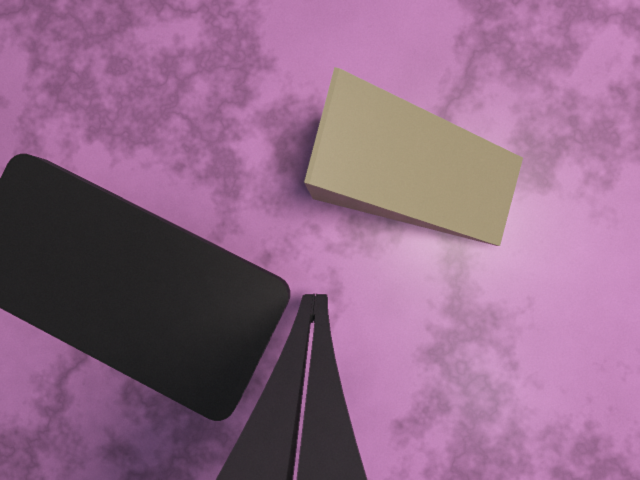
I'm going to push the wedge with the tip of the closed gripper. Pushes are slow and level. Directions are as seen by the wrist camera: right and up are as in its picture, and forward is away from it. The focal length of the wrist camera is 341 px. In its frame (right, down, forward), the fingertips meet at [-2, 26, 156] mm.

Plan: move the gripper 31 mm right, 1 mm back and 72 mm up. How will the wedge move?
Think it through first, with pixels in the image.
The push goes from [315, 297] to [383, 140].
In the image, it goes mostly up.
The center of mass is at [393, 165].
The push's line passes left of the center of mass.
Pushing up, left of the center of mass, turns it clockwise.
Answer: It slides, and turns clockwise by about 20° (seen from above).
